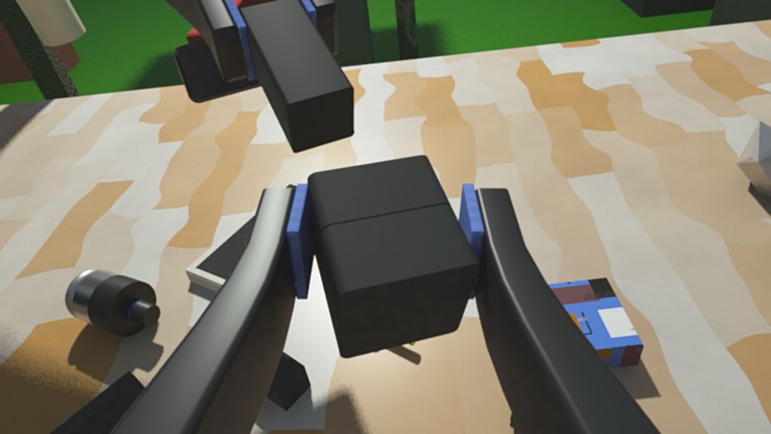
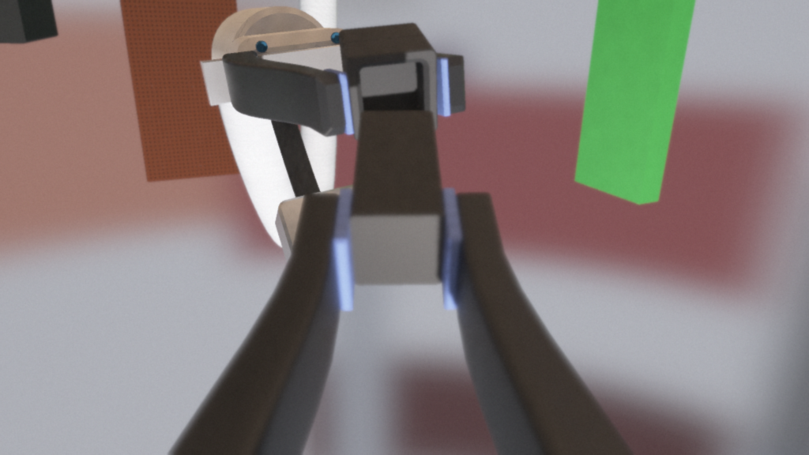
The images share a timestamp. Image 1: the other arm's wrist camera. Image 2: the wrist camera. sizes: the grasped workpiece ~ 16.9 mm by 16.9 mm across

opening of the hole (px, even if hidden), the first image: (367, 203)
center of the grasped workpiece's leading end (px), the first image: (322, 121)
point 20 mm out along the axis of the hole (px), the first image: (345, 141)
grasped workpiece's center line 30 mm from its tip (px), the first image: (283, 49)
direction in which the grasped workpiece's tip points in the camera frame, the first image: [0.42, 0.75, -0.50]
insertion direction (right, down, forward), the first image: [0.28, 0.75, -0.60]
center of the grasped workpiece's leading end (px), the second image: (397, 142)
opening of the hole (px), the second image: (394, 97)
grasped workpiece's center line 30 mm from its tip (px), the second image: (397, 220)
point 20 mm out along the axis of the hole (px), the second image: (406, 126)
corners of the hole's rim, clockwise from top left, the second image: (359, 69), (424, 62), (425, 122), (365, 129)
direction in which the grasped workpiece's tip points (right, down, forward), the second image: [-0.02, -0.63, 0.78]
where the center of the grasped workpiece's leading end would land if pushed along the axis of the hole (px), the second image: (381, 99)
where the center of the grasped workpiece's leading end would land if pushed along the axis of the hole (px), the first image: (350, 206)
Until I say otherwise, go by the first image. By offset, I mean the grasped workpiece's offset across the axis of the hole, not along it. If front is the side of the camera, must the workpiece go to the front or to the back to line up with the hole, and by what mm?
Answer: To the back, 0.9 mm.
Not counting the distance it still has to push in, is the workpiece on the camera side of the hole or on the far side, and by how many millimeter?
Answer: On the camera side, 0.9 mm.
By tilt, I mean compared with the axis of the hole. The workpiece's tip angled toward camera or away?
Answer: away
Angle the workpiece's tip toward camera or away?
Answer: toward
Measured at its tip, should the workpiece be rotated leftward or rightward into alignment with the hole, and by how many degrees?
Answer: Leftward, 7.9°
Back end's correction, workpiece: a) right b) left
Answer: a
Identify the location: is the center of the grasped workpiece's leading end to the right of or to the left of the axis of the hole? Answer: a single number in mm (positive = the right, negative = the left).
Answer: -3.6
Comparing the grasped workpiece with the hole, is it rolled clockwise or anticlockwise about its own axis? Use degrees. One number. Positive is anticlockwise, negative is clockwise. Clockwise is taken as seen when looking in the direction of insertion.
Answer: -2.5
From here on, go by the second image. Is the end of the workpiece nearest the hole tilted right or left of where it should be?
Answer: right
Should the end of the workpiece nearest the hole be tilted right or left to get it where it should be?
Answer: left
